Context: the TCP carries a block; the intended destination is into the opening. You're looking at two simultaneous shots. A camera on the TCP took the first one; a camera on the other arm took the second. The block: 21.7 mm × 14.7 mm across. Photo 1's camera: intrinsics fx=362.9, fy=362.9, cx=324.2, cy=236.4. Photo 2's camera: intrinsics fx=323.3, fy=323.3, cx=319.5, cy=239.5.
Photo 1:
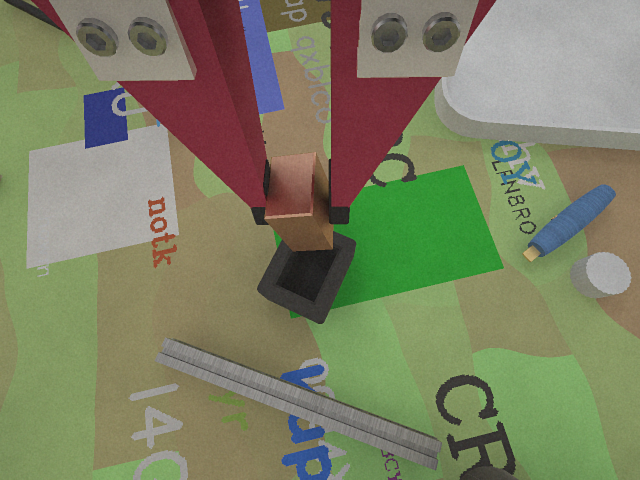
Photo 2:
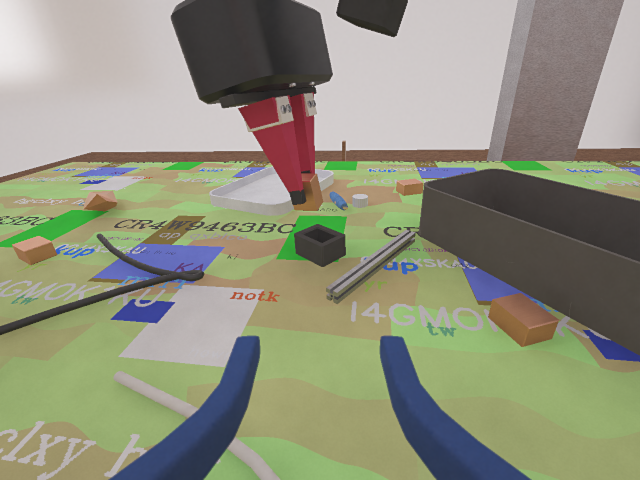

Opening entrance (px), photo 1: x=307, y=265
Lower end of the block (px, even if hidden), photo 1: x=314, y=223
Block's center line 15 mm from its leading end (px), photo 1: x=302, y=204
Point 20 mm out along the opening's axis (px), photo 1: x=303, y=253
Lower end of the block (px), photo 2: x=309, y=206
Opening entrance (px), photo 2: x=319, y=234
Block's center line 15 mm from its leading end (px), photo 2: x=305, y=191
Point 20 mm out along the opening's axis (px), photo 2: x=318, y=213
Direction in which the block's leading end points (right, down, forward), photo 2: [0.20, 0.79, 0.58]
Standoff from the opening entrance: 24 mm
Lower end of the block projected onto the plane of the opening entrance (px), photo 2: x=310, y=231
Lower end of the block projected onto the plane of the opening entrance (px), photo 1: x=317, y=242

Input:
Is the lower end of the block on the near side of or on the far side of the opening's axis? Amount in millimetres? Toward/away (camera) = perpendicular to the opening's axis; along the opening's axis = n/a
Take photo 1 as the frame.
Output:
Far side, 9 mm

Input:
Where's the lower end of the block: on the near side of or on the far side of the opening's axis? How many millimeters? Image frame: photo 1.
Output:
Far side, 9 mm

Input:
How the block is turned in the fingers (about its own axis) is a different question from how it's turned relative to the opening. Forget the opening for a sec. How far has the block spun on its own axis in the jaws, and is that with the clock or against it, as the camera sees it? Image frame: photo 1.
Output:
2 degrees with the clock

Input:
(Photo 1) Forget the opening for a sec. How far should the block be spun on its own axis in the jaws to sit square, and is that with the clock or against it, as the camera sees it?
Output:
2 degrees against the clock

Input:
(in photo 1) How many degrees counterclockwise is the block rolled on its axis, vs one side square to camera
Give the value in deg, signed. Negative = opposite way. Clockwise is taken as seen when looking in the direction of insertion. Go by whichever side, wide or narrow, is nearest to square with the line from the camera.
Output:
-31

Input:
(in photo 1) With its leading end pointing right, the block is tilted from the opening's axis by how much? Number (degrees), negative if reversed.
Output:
11

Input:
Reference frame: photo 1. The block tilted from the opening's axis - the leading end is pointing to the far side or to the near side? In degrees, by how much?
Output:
Near side, 8 degrees

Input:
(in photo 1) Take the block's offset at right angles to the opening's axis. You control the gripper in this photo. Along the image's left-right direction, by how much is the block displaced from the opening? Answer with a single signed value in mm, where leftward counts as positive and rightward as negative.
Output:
-6 mm

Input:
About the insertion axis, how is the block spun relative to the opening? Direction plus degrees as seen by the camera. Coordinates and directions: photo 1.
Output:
CCW 23°

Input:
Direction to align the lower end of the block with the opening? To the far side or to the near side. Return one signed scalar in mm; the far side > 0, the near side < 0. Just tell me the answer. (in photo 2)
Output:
-8

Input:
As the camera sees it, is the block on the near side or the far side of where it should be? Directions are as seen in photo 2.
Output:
the far side

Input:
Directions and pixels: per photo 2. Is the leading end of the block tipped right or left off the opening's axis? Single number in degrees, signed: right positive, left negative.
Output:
10

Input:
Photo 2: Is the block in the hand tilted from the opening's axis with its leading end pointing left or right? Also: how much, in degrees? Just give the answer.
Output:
Right, 10 degrees
